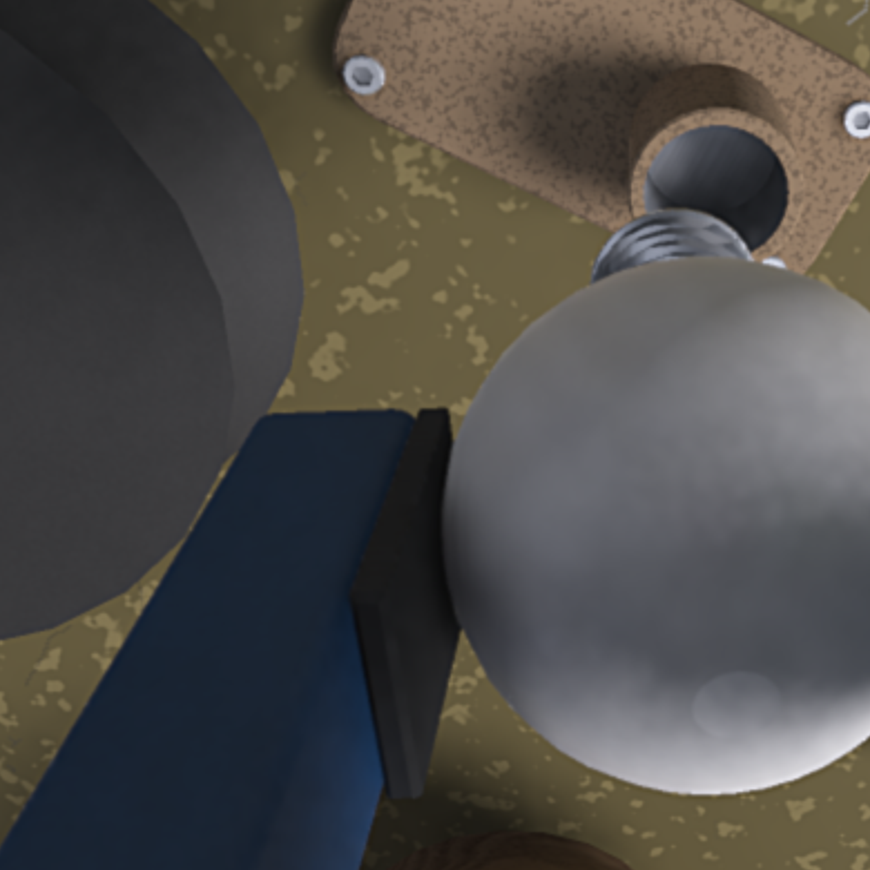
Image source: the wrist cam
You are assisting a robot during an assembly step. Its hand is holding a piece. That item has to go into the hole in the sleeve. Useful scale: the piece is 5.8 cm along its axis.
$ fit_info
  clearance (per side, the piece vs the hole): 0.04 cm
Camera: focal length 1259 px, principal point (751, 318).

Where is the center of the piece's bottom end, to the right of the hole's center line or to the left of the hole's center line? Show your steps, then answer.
Leading end at (674, 281), hole at (716, 195)
Gap along the axis ≈ 29.5 mm
Pushed straight in, it lands at (669, 180)
Its miss has a component of 45.7 px to the left
Scale that way ≈ 8.21 px/mm
Offset = 45.7 / 8.21 = 5.6 mm
So: left

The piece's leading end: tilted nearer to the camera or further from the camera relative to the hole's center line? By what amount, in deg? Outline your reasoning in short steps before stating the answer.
Leading end at (674, 281)
50 mm back along its center line: (723, 616)
If it were straight, that would be at (689, 602)
The difference has a component of 18.2 px further from the camera
At about 12.14 px/mm, that's 18.2 / 12.14 = 1.5 mm
Its tail end leans asin(1.5 / 50) = 2° that way, so its leading end points nearer to the camera
So: nearer, 2°

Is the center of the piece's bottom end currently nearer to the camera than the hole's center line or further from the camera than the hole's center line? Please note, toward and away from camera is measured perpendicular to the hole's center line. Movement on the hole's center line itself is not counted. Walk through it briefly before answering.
Leading end at (674, 281), hole at (716, 195)
Gap along the axis ≈ 29.5 mm
Pushed straight in, it lands at (669, 180)
Its miss has a component of 19.0 px nearer to the camera
Scale that way ≈ 7.73 px/mm
Offset = 19.0 / 7.73 = 2.5 mm
So: nearer
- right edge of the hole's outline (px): (788, 188)
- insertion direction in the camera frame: [-0.08, -0.44, 0.89]
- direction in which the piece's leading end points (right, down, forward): [-0.12, -0.47, 0.88]
